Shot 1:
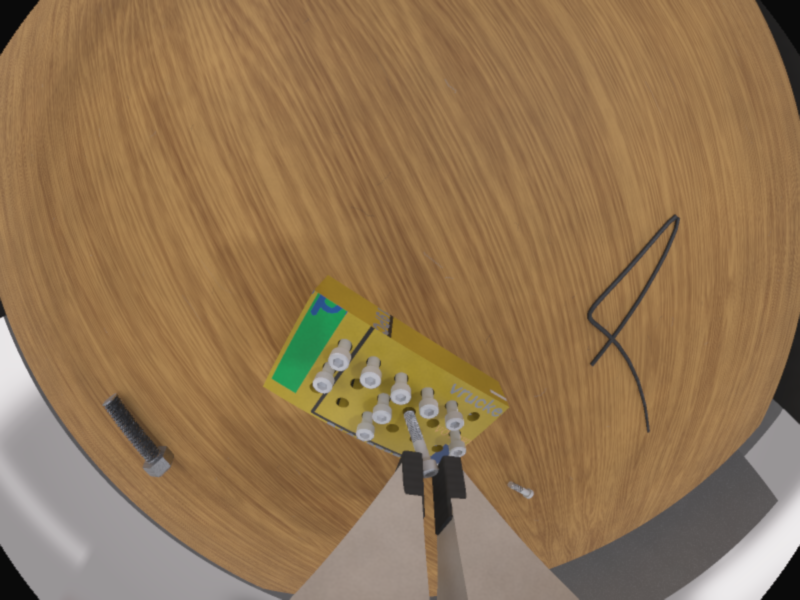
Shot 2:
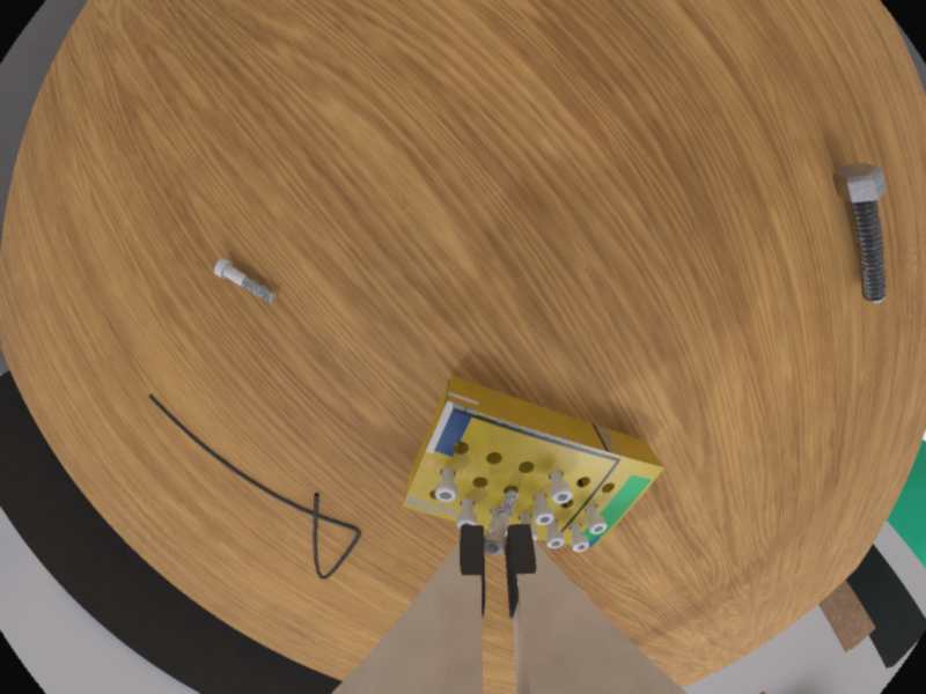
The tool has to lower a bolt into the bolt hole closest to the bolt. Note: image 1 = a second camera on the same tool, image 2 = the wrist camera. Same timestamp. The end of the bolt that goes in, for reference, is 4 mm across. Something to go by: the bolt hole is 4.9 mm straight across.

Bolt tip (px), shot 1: [408, 413]
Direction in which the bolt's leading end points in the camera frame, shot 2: [0.32, -0.22, 0.92]
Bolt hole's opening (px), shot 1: [409, 411]
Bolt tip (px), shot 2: [511, 494]
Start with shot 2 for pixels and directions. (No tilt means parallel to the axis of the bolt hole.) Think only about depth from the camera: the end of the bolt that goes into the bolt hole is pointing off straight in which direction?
Away from the camera
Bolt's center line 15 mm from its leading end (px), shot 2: [501, 524]
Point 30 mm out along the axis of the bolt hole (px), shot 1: [409, 479]
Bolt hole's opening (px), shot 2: [511, 490]
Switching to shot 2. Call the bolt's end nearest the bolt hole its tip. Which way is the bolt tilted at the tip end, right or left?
Right
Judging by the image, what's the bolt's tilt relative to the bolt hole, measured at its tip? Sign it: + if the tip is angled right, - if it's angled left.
16°
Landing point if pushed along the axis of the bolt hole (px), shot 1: [408, 410]
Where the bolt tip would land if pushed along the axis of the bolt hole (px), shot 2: [511, 491]
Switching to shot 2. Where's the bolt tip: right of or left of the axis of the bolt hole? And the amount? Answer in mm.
0.1 mm right
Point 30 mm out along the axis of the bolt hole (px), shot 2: [520, 567]
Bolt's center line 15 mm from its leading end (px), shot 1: [420, 448]
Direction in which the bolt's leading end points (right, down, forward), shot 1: [-0.24, -0.51, 0.83]
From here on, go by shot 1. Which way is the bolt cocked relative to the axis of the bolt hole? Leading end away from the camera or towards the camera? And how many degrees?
11 degrees towards
